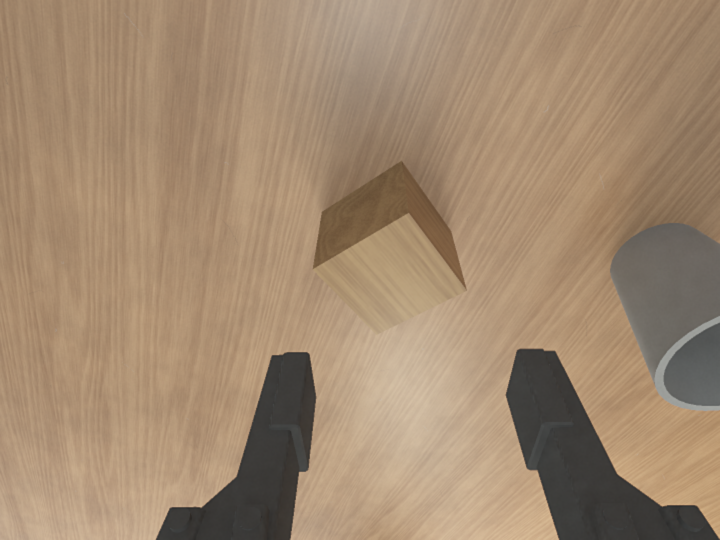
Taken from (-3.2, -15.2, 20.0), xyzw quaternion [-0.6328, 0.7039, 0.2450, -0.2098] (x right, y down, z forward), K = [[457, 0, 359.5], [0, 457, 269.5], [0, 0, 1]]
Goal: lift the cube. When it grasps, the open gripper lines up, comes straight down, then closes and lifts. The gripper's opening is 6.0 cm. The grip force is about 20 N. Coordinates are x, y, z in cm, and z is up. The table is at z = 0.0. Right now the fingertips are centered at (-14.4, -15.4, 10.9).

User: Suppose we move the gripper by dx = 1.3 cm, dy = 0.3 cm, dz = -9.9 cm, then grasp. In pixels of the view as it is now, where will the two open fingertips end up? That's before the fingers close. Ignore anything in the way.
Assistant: (323, 187) and (453, 183)

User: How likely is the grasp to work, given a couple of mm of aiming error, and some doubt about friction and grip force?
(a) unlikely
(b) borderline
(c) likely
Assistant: a

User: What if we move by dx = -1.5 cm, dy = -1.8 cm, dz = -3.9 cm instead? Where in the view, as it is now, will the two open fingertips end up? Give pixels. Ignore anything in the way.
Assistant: (373, 319) and (528, 316)

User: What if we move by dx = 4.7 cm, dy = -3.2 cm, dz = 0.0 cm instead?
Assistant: (410, 239) and (666, 233)

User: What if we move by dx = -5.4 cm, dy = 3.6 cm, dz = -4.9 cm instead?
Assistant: (268, 372) and (396, 370)

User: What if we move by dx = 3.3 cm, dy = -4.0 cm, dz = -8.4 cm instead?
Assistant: (417, 151) and (568, 146)

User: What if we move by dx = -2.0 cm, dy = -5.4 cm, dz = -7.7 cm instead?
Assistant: (452, 263) and (585, 260)

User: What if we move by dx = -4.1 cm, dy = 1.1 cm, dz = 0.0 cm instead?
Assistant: (303, 450) and (469, 449)

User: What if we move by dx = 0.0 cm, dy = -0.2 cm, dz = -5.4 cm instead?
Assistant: (331, 268) and (482, 265)

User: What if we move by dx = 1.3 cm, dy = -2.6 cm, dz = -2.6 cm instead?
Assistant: (391, 284) and (575, 281)
